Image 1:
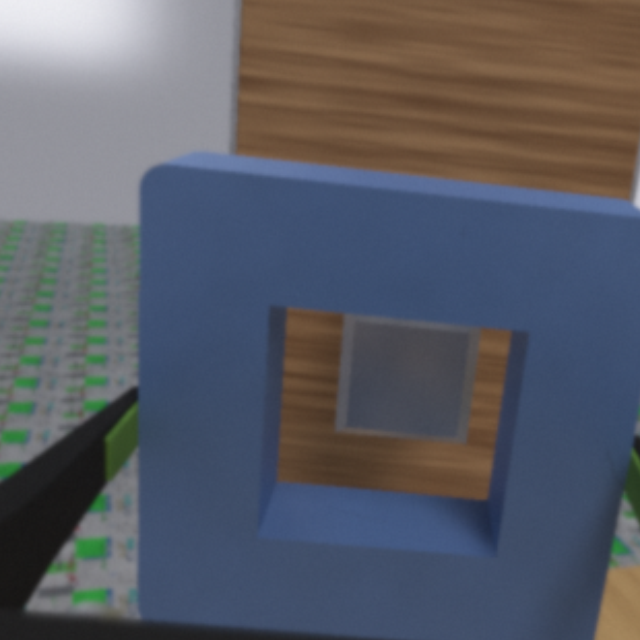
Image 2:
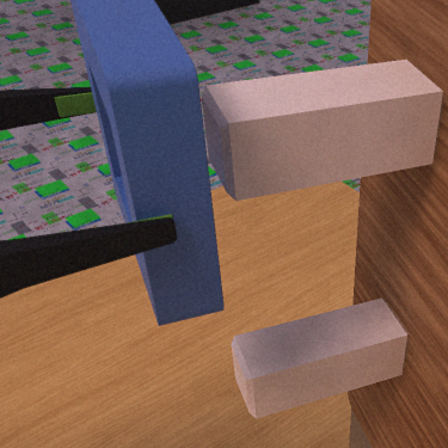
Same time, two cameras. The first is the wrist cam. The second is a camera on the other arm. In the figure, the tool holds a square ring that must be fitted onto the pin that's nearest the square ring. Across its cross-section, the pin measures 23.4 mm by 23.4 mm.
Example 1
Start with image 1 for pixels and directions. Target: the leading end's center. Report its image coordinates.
x=392, y=392

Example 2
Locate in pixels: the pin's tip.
x=407, y=380

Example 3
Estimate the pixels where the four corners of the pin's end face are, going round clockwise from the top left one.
x=354, y=321, x=470, y=333, x=456, y=437, x=346, y=427

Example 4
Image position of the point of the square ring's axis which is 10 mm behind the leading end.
x=390, y=416

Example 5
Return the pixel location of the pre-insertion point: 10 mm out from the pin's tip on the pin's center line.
x=405, y=402

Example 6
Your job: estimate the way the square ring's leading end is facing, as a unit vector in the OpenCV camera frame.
[-0.03, -0.31, 0.95]

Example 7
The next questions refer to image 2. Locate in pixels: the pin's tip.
x=213, y=144

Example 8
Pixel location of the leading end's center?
x=179, y=142

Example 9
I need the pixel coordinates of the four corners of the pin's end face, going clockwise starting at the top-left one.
x=201, y=96, x=219, y=128, x=226, y=192, x=208, y=158

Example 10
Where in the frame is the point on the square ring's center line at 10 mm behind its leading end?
x=142, y=148

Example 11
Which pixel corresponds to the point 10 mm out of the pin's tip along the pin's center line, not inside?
x=178, y=150

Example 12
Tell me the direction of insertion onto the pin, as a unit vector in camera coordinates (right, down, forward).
[0.91, -0.25, 0.32]

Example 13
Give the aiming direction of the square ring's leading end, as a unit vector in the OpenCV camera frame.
[0.91, -0.25, 0.33]

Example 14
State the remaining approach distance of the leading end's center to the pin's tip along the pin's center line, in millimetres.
9 mm

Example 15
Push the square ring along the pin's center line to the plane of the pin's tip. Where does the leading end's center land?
x=211, y=137

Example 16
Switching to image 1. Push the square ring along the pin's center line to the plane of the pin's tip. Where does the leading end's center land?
x=395, y=374

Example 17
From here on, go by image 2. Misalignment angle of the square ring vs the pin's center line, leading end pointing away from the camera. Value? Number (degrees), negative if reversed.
+1

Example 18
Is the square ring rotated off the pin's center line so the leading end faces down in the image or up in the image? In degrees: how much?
0°

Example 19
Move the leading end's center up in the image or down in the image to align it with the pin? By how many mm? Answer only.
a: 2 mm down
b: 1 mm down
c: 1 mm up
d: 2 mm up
a

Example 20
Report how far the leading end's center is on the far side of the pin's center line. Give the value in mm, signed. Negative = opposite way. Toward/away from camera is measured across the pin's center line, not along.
+1

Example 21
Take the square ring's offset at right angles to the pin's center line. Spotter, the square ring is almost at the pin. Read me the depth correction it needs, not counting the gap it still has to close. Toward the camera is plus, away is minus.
+1 mm
